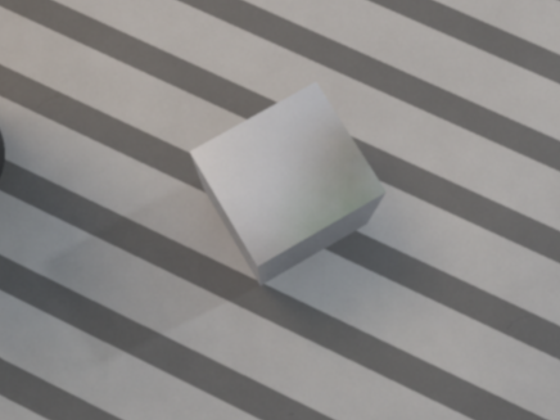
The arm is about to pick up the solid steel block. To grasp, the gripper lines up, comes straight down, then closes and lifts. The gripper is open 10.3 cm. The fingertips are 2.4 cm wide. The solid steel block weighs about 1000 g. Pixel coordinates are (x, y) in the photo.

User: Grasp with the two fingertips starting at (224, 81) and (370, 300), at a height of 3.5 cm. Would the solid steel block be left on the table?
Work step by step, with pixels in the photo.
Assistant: Way in: clear.
The fingers overlap it by 1.6 cm from their tips.
Width at the pads: 4.8 cm
Once gripped, the pads press on it head-on.
Weight: about 1000 g
Center of mass: (286, 190), 0.2 cm horizontally from the middle of where it's gripped
The pads can hold that.
Answer: No
